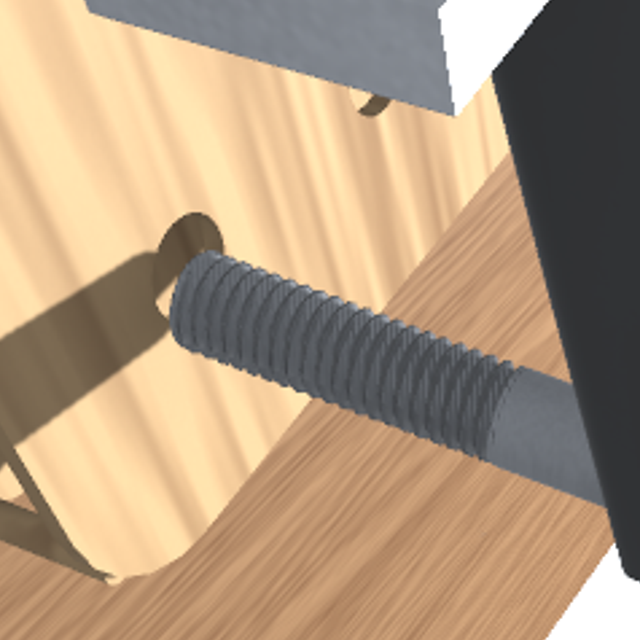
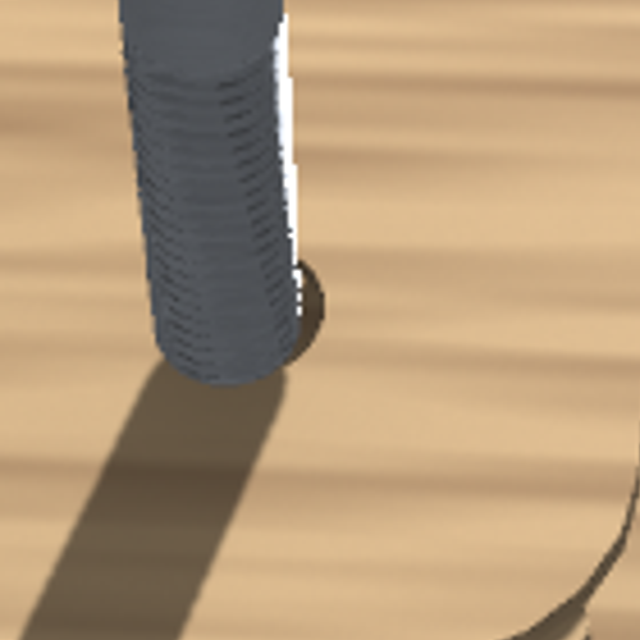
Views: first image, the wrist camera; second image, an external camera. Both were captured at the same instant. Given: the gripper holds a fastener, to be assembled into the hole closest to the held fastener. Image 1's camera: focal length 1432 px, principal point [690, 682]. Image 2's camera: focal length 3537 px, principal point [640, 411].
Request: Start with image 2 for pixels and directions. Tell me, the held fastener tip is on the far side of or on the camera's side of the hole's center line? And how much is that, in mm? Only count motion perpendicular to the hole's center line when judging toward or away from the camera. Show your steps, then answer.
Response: Image 2: tip at [227, 329], hole at [246, 311]
Image 1: tip at [196, 299], hole at [189, 268]
Let g be the gap along the axis, d the offset away from image 2's camera, and s the offset to the right in image 2
s ≈ -1.9 mm
In image 2 it looks -0.9 mm out along the axis: 0.56 g + 0.83 d = -0.9
In image 1 it looks 1.5 mm out along the axis: 0.81 g + 0.16 d + 0.56 s = 1.5
Solving: g = 3.9 mm, d = -3.7 mm
Final answer: Camera's side, 3.7 mm
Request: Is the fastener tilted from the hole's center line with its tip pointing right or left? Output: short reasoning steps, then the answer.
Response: Tip at [227, 329]
30 mm back along its center line: [208, 95]
If it were straight, that would be at [157, 112]
The difference has a component of 54.0 px right
At about 13.7 px/mm, that's 54.0 / 13.7 = 3.9 mm
Its rear end leans asin(3.9 / 30) = 7° that way, so its tip points left
Final answer: Left
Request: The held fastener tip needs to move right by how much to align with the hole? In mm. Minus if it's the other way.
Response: 1.9
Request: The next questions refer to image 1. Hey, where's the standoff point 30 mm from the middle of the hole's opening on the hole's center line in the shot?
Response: [412, 343]
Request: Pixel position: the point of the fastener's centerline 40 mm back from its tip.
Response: [515, 418]
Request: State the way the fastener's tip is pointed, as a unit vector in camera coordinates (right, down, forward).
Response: [-0.93, -0.36, 0.09]
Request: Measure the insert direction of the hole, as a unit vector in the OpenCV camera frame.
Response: [-0.91, -0.35, 0.22]
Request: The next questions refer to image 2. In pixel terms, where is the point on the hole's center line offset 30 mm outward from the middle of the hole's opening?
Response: [179, 97]
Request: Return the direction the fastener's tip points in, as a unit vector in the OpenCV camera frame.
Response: [-0.05, 0.55, 0.83]
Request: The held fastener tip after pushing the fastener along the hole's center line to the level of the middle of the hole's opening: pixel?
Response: [235, 354]
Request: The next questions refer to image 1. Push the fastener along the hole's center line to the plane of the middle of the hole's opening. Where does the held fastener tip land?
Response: [168, 289]
